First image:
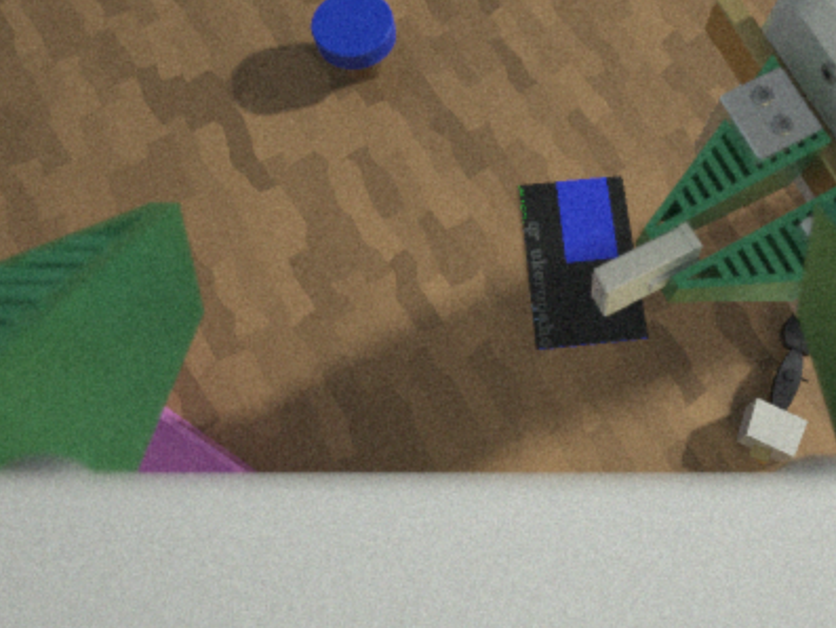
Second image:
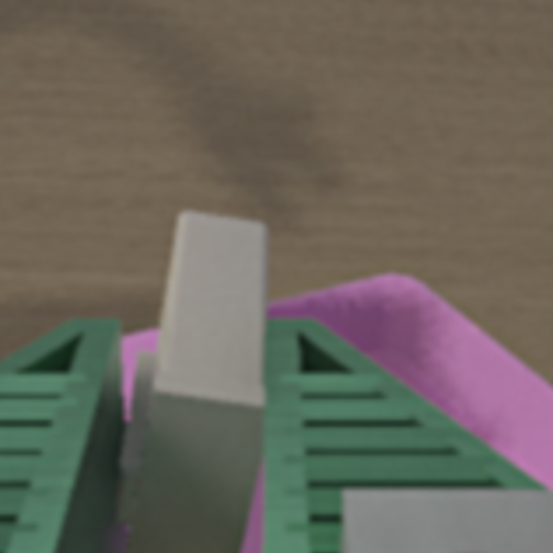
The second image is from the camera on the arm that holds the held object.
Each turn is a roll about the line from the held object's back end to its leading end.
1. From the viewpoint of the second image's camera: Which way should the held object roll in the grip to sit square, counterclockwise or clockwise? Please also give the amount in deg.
10 degrees counterclockwise
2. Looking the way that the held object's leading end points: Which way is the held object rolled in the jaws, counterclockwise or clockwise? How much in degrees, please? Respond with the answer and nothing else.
10 degrees clockwise
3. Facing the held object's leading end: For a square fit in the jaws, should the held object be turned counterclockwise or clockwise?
Clockwise
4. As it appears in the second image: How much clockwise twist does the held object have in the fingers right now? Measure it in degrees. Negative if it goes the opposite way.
+10
